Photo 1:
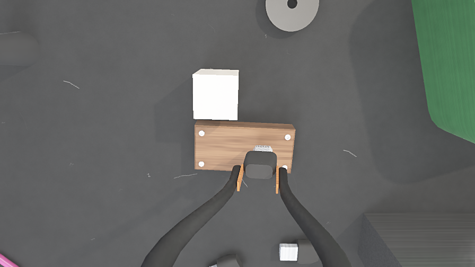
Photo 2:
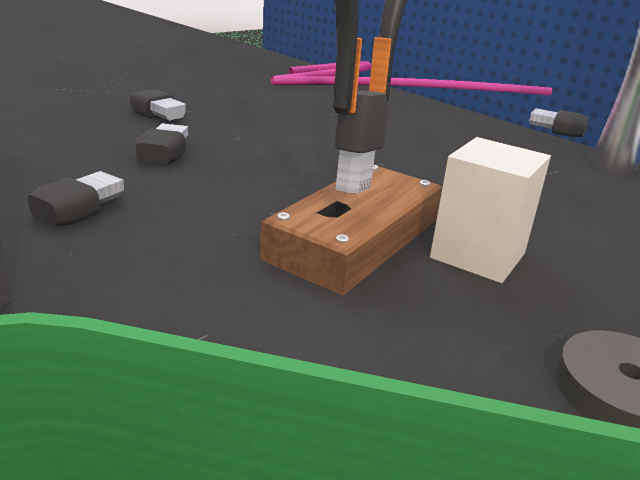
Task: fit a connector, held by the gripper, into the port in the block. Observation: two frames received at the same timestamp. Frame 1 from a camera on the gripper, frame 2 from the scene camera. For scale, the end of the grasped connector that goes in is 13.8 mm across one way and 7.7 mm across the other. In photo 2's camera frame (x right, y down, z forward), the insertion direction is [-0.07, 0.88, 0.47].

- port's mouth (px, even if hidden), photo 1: (261, 154)
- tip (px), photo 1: (262, 150)
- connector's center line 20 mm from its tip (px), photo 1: (260, 162)
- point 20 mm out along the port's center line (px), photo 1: (263, 164)
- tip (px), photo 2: (354, 189)
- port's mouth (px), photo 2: (335, 210)
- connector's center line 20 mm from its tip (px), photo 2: (361, 132)
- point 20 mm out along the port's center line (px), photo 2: (340, 158)
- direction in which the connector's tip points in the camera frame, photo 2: [-0.10, 0.94, 0.33]
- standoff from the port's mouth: 10 mm
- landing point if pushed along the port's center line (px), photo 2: (351, 215)
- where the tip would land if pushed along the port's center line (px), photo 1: (261, 145)
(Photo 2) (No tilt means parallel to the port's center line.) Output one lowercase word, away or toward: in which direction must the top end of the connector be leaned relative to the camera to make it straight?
toward
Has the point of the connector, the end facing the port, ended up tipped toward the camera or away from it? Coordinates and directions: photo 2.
Toward the camera
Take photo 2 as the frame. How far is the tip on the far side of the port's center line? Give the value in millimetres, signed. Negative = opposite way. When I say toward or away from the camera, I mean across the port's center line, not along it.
-3
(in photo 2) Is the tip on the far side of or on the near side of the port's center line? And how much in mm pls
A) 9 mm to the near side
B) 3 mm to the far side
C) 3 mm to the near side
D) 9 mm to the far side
C
